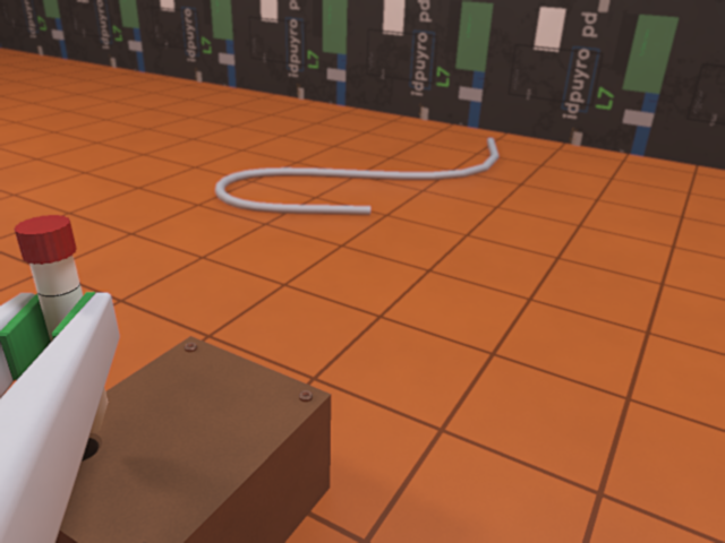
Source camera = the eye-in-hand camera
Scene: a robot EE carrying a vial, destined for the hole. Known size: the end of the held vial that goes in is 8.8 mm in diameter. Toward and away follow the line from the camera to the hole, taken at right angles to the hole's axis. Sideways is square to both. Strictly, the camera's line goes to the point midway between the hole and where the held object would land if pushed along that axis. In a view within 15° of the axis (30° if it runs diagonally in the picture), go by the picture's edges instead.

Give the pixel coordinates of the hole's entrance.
x=79, y=447
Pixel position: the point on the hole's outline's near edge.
x=82, y=458
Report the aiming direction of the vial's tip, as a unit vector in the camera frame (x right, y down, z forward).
[0.00, 0.89, 0.46]
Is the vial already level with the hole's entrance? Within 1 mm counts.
No
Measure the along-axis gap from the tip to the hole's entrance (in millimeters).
7.1
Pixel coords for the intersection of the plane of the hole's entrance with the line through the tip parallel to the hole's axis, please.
x=100, y=450
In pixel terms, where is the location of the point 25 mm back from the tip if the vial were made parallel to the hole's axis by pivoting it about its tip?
x=77, y=350
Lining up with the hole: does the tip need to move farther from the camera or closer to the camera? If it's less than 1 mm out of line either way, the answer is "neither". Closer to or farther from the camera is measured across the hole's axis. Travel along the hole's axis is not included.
Farther
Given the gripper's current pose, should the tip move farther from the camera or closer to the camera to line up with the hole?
Farther
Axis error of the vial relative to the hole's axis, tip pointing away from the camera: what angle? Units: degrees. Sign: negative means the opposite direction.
-2
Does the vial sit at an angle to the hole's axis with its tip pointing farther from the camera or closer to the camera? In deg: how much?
2 degrees closer
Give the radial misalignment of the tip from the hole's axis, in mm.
5.8
